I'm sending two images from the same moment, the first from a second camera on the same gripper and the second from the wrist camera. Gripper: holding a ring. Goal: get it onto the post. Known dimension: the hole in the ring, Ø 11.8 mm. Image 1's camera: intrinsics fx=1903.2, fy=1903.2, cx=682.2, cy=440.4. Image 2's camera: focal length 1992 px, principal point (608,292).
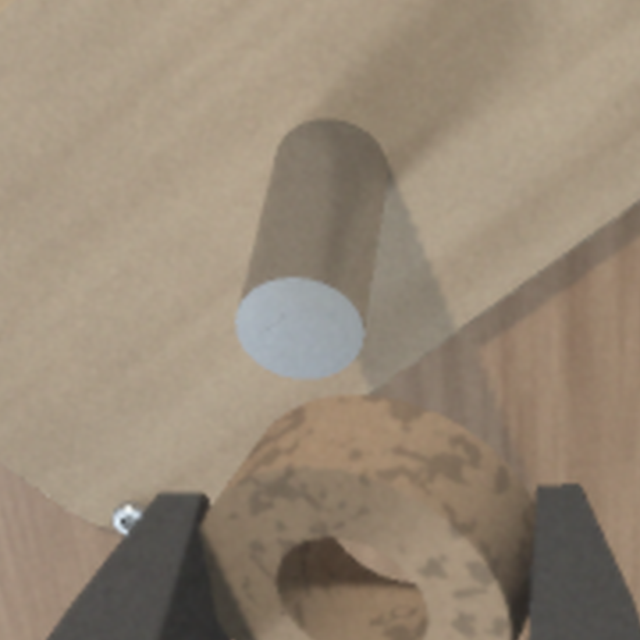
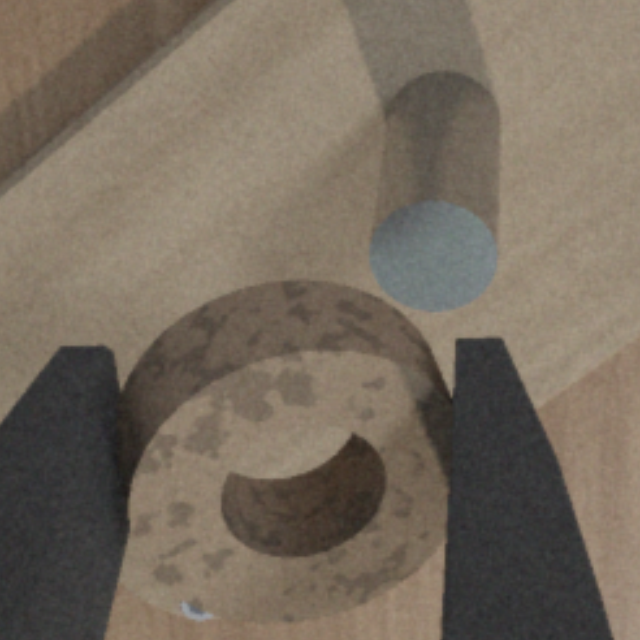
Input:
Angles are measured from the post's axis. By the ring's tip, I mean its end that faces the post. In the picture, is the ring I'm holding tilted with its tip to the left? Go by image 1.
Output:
No
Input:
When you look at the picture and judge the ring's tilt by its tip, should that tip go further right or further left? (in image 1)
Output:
The tip should go further left.
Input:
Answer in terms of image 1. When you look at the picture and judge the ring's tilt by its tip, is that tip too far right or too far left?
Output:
The tip is too far right.
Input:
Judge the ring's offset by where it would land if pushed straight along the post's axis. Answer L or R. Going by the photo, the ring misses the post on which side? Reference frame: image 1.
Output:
R
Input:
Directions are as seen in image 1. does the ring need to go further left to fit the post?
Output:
yes
